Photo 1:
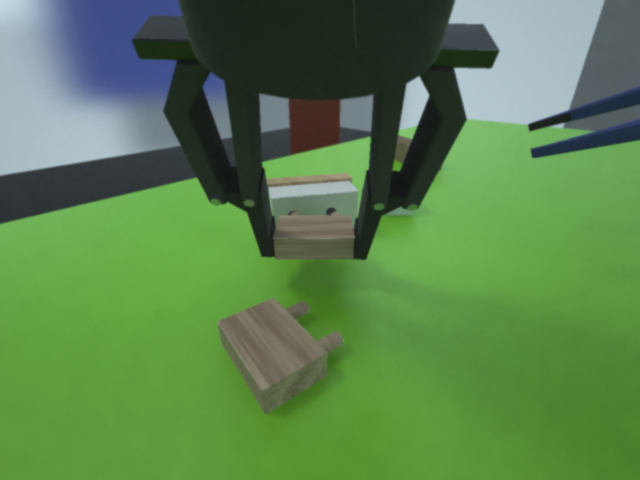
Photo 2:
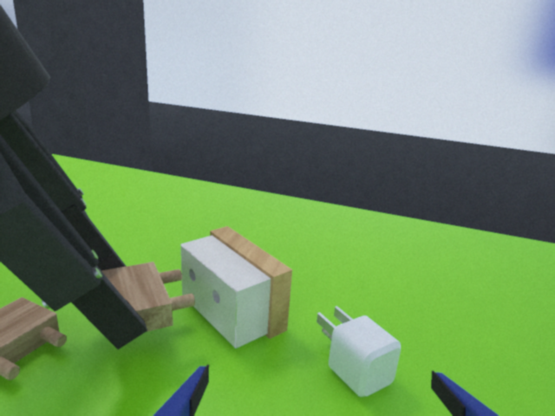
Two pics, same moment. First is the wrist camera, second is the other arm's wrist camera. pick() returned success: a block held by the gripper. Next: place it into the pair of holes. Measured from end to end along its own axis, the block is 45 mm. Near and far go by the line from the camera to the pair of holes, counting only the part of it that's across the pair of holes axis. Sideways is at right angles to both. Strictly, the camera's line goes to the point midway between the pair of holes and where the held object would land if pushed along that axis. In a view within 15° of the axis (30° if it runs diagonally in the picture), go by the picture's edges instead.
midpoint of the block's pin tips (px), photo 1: (315, 216)
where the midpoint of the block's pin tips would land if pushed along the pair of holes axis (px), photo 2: (203, 280)
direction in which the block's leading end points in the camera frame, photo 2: [0.90, -0.13, 0.41]
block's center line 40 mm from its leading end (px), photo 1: (314, 245)
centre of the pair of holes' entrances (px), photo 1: (312, 214)
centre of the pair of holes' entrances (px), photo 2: (203, 285)
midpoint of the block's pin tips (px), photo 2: (187, 286)
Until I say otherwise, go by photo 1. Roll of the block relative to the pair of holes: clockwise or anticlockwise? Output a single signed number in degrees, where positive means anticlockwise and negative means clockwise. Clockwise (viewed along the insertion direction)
0
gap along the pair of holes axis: 11 mm
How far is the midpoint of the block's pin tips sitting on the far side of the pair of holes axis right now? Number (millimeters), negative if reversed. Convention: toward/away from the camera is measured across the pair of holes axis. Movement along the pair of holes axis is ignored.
-3
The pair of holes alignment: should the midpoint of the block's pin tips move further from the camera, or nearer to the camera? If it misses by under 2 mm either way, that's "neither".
further
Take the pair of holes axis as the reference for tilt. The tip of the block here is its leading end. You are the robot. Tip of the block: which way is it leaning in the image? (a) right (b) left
a
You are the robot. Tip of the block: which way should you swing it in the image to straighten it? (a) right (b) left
b
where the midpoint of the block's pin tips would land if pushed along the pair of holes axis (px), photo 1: (312, 210)
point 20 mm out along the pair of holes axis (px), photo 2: (173, 296)
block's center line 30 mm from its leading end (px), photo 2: (133, 297)
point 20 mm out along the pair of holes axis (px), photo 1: (318, 226)
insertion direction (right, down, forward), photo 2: [0.78, -0.21, 0.59]
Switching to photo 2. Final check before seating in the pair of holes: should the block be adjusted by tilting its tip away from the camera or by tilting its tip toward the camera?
It should be adjusted by tilting its tip 11° away from the camera.
